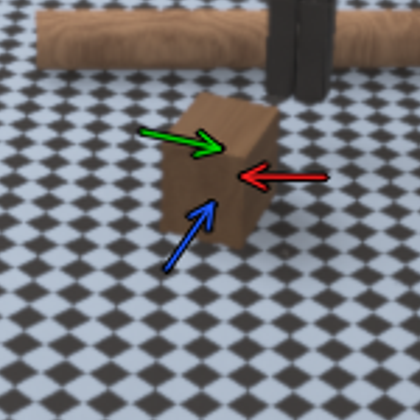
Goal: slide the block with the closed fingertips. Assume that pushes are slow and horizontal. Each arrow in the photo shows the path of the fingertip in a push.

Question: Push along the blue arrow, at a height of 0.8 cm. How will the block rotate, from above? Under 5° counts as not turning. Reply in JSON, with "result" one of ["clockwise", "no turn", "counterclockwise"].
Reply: {"result": "no turn"}
